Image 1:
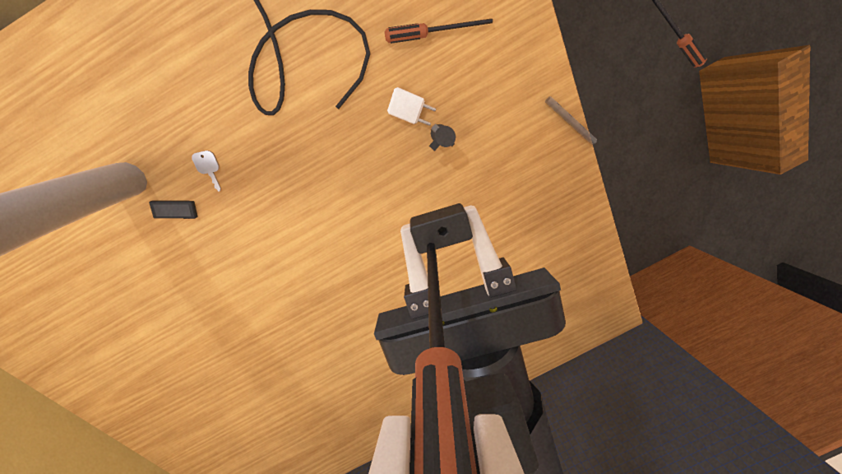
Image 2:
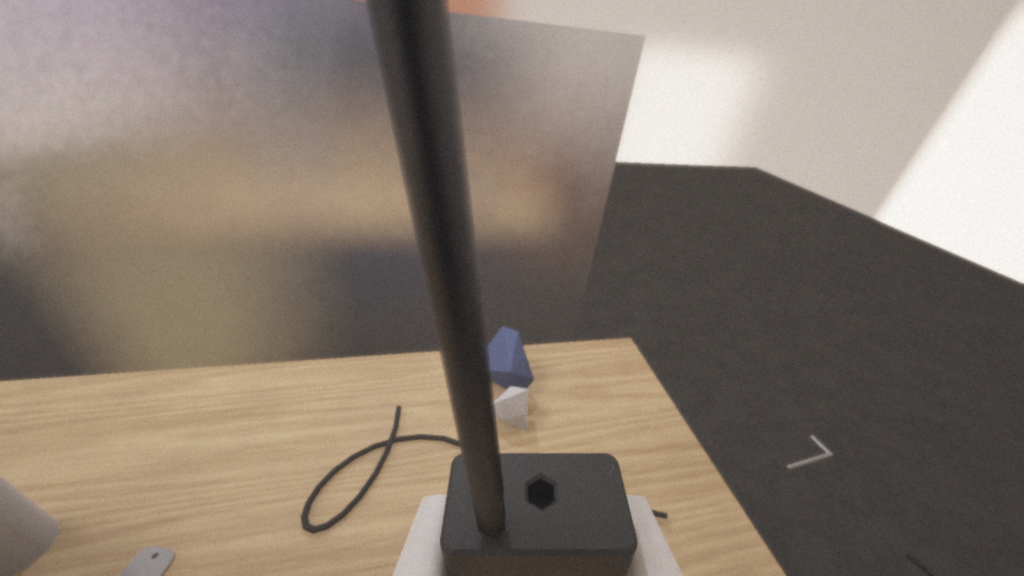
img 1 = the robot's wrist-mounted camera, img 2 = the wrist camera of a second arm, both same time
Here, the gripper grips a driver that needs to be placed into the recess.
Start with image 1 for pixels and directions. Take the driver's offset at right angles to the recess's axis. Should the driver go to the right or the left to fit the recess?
It should go to the right.
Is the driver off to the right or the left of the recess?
It's off to the left.
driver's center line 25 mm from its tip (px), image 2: (477, 432)
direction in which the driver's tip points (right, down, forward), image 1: [0.00, -0.41, 0.91]
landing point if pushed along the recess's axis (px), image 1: (431, 245)
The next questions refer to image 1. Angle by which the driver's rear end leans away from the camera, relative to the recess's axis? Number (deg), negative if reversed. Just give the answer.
+1
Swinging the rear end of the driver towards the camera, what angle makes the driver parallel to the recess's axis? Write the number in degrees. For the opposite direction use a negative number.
+1
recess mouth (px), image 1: (442, 231)
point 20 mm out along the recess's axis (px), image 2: (546, 423)
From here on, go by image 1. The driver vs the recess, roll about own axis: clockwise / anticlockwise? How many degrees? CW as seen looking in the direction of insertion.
2° anticlockwise
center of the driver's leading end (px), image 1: (431, 246)
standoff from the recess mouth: 1 mm
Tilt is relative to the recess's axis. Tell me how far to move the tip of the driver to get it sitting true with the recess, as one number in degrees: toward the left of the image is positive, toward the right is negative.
3°
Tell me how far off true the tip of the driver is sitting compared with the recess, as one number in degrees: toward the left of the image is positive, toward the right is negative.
-3°
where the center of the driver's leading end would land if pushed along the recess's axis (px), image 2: (492, 526)
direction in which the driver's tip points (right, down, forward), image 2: [0.04, 0.84, 0.55]
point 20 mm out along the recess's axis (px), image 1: (447, 247)
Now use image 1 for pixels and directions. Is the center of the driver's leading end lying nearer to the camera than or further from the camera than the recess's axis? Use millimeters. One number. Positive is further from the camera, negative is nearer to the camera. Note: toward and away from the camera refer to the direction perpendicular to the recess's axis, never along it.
+7
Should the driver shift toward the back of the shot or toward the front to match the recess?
Toward the front
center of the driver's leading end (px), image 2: (492, 522)
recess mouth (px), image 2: (541, 491)
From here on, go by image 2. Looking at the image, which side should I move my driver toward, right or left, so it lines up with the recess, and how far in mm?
Right, 9 mm
